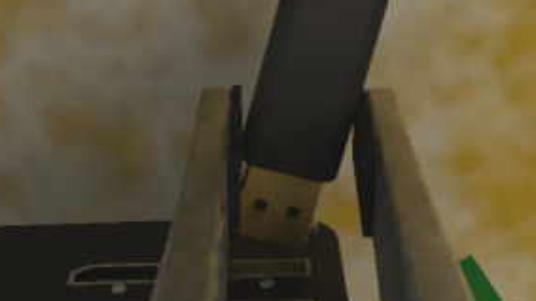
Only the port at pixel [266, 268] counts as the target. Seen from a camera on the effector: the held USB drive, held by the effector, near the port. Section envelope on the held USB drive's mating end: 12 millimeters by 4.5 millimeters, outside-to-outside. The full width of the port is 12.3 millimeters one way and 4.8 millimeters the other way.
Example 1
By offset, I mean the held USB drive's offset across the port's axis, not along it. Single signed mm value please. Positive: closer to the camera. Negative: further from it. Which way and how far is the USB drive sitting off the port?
-5

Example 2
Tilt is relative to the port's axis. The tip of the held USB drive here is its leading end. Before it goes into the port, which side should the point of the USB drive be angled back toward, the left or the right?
It should be angled back toward the right.

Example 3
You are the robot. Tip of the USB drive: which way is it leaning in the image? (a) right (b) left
b

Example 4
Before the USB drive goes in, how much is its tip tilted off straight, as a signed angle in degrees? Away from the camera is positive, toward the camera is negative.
-2°
